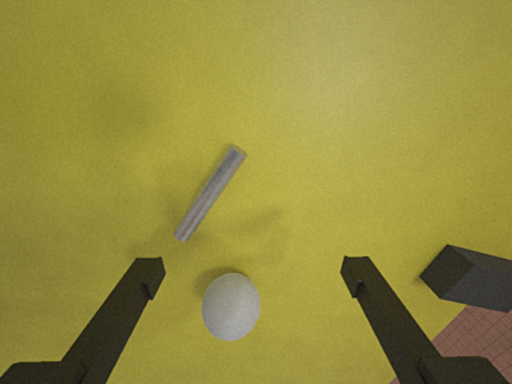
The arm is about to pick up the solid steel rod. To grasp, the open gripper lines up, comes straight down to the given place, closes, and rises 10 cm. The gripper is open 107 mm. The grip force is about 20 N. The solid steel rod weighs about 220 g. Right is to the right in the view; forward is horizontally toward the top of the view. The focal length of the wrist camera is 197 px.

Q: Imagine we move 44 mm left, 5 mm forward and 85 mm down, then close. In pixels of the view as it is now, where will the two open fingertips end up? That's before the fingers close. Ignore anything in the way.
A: (153, 195) and (262, 195)

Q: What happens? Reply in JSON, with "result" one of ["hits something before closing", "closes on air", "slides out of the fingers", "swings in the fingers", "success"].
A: {"result": "success"}
